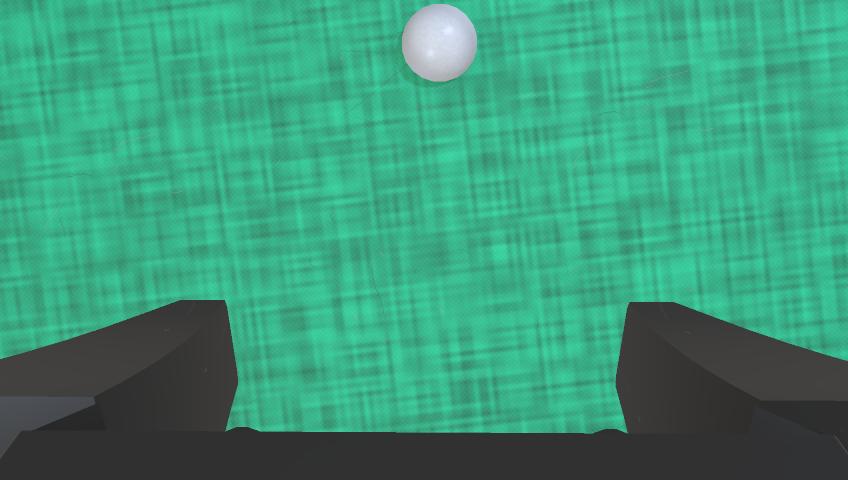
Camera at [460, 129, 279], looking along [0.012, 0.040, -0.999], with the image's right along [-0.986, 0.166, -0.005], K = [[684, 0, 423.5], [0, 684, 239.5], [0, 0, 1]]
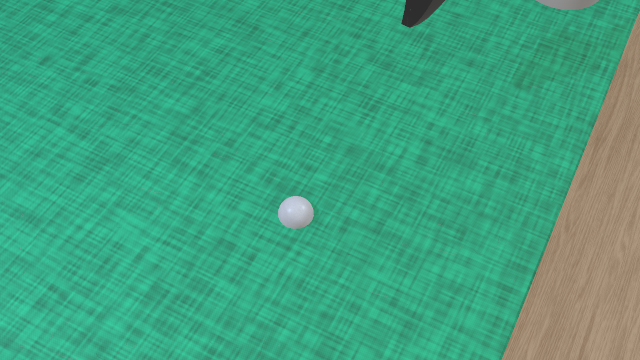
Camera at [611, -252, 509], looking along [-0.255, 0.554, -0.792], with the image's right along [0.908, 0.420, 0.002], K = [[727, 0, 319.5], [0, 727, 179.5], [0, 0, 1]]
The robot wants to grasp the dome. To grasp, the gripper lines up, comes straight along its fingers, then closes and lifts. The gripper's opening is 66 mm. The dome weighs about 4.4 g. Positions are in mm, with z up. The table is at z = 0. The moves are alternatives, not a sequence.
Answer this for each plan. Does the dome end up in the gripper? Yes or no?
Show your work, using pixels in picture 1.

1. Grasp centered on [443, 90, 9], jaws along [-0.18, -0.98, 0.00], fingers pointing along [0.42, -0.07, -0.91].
Open fingertips: [452, 191] and [454, 22]
Their height above the table: 9 mm
Way in: a finger hits the dome at [455, 19].
Answer: No

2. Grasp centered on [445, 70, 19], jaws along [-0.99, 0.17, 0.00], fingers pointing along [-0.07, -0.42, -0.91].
Open fingertips: [351, 50] and [526, 51]
Their height above the table: 19 mm
Way in: clear.
Between the pads: nothing. They close 5 mm short of it.
Answer: No
